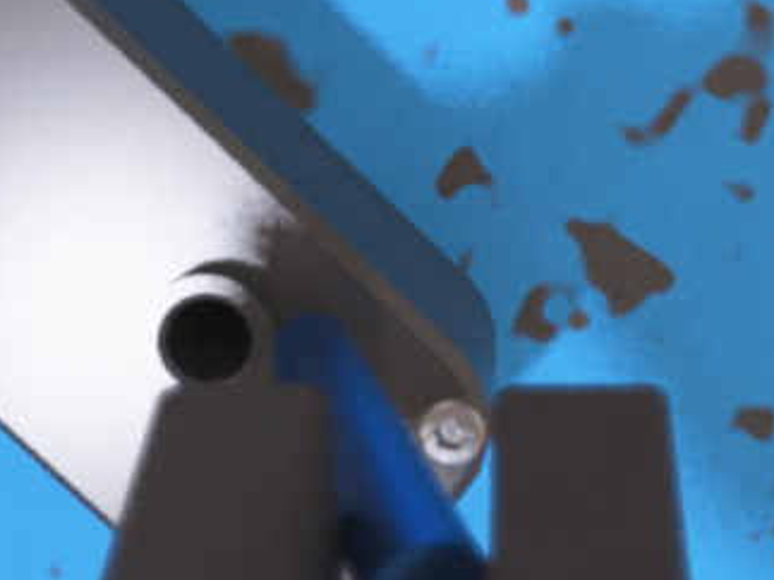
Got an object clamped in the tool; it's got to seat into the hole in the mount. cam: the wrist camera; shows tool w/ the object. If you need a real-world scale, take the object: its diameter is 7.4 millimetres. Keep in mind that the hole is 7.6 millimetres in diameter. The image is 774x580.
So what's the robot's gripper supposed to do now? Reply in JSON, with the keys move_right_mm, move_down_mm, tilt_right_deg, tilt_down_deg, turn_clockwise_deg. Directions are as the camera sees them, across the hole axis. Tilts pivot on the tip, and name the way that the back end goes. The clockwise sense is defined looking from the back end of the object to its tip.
{"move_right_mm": -9.4, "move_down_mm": -0.7, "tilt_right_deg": -13, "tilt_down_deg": 0, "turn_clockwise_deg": 0}

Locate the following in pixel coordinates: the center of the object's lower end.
(312, 353)

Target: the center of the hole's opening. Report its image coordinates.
(207, 342)

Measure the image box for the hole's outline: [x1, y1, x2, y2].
[164, 300, 250, 384]

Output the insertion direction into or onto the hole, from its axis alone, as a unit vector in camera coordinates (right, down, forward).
[0.02, -0.16, 0.99]

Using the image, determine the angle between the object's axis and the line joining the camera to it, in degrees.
14°

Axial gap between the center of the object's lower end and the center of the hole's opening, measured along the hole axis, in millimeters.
1.0 mm

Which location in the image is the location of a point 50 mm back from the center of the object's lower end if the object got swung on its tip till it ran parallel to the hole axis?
(208, 551)

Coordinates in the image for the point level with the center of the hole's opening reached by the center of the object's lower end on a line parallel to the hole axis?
(314, 350)
